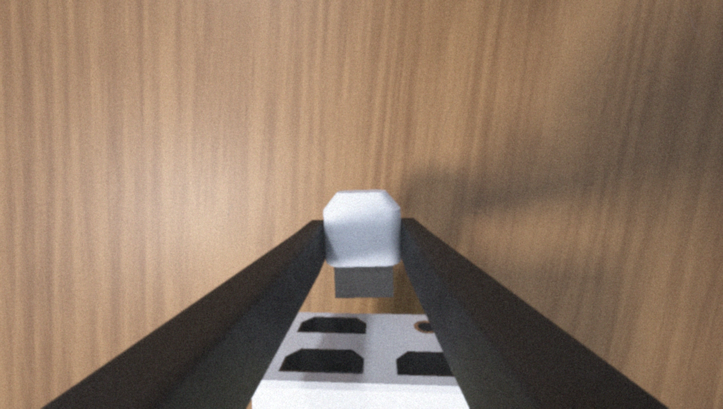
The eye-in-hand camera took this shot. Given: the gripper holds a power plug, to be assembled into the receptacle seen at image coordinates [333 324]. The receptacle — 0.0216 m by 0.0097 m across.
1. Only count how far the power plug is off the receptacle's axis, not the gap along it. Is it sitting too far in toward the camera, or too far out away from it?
Too far out away from it

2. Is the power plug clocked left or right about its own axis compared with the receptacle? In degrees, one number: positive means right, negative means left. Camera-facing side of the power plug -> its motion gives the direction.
1.7

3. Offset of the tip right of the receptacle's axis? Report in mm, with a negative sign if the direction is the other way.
11.2

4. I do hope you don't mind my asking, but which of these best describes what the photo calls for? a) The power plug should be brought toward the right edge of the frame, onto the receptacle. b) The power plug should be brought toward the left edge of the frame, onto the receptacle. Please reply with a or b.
b

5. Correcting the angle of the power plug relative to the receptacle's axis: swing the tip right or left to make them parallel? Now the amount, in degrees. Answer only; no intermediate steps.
1.5° left

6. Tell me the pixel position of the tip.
[364, 292]

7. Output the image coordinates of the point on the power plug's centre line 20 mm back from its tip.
[362, 240]

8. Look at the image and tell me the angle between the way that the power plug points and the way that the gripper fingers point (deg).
90.0

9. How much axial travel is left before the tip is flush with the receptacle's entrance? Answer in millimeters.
7.6 mm

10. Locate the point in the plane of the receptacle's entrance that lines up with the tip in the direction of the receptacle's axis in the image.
[364, 312]
